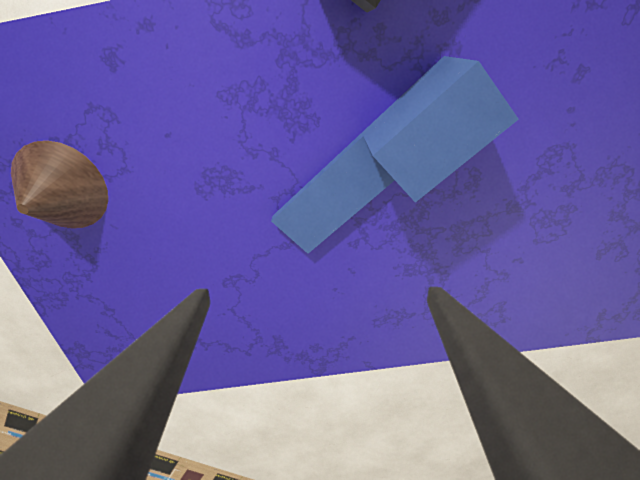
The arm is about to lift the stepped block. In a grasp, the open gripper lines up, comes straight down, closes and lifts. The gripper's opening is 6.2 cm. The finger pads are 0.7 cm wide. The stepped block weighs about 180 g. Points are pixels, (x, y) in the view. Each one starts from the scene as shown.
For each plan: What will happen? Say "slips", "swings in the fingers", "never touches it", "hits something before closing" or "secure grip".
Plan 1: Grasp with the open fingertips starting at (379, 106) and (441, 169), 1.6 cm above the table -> secure grip
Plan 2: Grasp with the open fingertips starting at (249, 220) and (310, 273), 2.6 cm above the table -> never touches it
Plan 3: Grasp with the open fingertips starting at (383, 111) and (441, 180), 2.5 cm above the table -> secure grip
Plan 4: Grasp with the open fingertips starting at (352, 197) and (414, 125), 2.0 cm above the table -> hits something before closing
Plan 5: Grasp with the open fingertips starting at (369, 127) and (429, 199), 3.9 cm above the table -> secure grip
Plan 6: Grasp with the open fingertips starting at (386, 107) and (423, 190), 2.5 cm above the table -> secure grip
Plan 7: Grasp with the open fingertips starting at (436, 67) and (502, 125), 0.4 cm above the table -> hits something before closing
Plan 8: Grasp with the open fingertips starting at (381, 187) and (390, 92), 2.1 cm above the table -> slips
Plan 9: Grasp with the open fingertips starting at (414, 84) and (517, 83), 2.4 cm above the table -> slips
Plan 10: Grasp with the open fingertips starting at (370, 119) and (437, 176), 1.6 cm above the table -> secure grip
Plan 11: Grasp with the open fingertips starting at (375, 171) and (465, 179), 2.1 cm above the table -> slips
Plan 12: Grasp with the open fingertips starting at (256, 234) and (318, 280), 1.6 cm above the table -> never touches it
